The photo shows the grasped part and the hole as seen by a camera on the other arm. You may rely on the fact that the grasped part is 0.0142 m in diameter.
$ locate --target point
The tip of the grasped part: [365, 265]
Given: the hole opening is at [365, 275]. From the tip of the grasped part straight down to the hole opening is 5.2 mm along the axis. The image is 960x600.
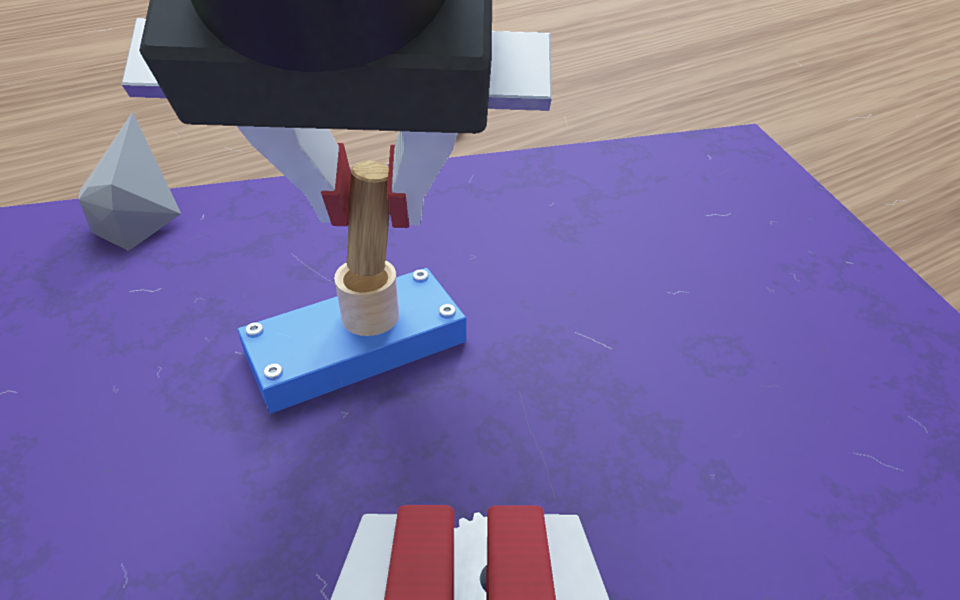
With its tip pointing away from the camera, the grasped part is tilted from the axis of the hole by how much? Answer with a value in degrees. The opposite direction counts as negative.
-1.0

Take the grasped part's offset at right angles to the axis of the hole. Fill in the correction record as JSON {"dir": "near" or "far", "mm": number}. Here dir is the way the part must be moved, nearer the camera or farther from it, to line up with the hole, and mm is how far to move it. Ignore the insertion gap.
{"dir": "far", "mm": 1.0}

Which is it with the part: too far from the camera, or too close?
Too close to the camera, 1.0 mm.

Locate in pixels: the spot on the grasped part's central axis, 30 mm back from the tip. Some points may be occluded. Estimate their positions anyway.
[370, 195]

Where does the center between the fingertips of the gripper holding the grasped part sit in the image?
[372, 202]

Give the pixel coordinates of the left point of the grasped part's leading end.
[348, 265]

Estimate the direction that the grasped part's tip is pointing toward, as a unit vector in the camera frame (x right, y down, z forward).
[-0.15, 0.78, 0.61]

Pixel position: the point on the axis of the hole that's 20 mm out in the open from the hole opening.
[359, 231]

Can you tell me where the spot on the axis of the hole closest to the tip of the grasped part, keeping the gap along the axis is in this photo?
[363, 264]

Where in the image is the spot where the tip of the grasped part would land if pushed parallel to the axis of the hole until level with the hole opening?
[367, 276]

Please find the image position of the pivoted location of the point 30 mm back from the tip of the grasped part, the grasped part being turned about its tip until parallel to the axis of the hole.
[357, 196]

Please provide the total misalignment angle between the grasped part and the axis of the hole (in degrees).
8.9 deg
